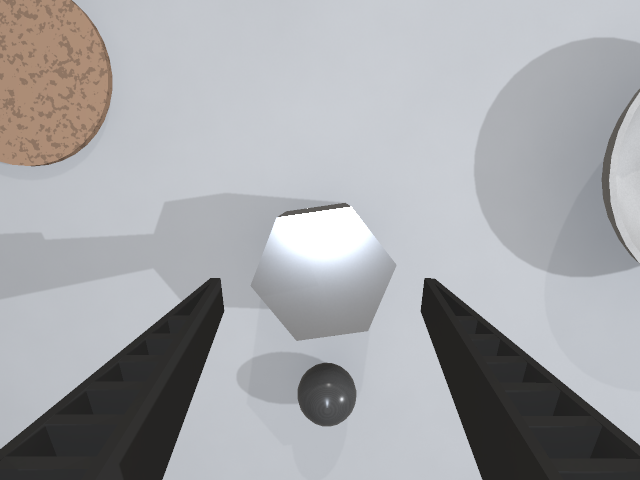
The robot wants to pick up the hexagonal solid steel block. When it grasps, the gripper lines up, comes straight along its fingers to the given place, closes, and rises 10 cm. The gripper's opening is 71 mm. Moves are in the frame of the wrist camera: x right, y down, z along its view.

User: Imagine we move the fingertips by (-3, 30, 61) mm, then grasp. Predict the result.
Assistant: The fingers miss it, and close on air.

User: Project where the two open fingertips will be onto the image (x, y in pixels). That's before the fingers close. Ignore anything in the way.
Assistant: (246, 335) and (384, 335)

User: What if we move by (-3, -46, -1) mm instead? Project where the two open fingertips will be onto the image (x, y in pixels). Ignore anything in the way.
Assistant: (214, 165) and (416, 165)

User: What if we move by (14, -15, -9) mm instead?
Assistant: (257, 252) and (472, 252)
